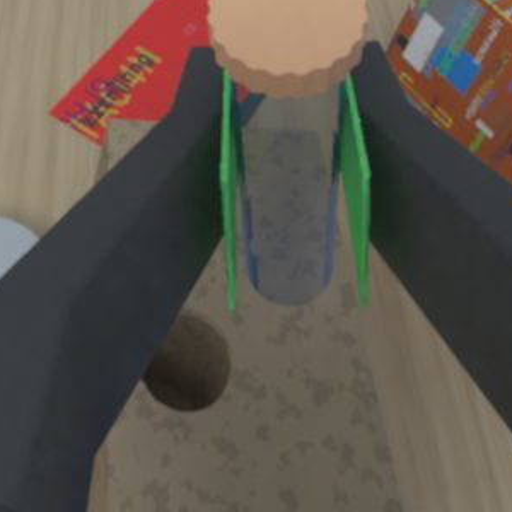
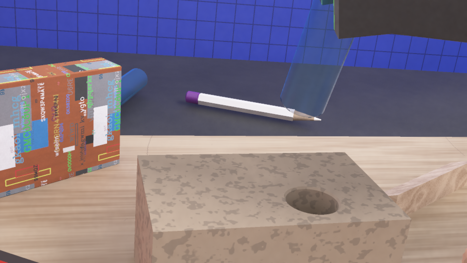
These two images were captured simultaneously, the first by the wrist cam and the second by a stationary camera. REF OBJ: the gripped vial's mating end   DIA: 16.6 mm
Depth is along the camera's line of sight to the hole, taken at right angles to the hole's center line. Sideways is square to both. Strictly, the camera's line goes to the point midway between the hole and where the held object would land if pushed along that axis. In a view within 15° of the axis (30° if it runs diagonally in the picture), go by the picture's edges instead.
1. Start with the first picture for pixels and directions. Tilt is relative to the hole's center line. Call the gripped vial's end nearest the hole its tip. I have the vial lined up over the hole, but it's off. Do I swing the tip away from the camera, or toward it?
Toward the camera.
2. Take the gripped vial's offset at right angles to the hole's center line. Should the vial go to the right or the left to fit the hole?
It should go to the left.
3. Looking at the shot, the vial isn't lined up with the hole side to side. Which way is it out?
Right
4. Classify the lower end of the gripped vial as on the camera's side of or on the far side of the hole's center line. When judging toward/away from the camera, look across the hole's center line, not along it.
Far side
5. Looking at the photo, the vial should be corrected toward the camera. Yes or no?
Yes
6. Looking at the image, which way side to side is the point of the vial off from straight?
Right
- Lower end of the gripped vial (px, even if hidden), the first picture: (289, 263)
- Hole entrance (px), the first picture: (185, 359)
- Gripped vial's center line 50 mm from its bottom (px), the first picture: (287, 118)
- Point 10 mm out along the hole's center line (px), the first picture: (196, 336)
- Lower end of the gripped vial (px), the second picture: (301, 104)
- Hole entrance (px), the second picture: (312, 199)
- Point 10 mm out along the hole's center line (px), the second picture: (316, 174)
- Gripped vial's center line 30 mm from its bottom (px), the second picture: (329, 31)
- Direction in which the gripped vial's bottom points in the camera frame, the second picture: [-0.23, 0.77, 0.59]
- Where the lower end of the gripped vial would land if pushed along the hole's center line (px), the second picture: (289, 182)
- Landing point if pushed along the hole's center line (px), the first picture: (249, 341)
